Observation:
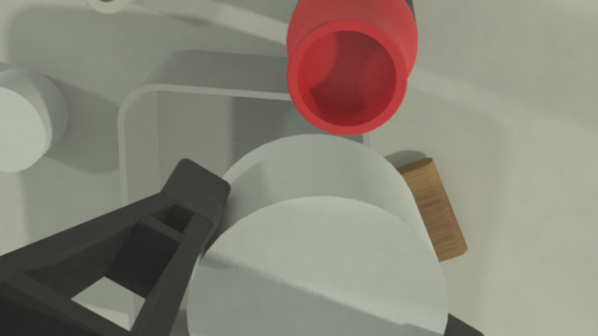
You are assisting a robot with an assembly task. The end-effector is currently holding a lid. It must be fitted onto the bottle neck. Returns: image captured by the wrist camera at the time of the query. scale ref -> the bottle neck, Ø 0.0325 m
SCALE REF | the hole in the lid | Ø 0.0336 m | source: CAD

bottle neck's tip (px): [346, 79]
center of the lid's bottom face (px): [311, 235]
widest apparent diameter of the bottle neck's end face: 117 px
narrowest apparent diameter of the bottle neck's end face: 112 px
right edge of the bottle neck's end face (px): [404, 89]
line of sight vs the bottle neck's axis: 17 deg
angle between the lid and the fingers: 5 deg
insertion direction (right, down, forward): [0.07, -0.41, 0.91]
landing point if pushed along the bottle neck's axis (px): [337, 93]
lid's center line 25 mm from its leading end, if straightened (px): [297, 317]
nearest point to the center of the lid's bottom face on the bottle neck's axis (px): [326, 215]
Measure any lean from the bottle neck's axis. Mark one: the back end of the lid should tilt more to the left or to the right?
left
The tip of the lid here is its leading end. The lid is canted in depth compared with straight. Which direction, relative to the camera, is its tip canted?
Away from the camera
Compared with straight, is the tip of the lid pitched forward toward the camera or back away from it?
The tip is pitched back away from the camera.
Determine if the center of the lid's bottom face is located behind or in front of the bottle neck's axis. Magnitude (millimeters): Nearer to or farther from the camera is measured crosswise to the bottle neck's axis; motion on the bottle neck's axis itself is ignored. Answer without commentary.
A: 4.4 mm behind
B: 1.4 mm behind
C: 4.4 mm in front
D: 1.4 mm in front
A
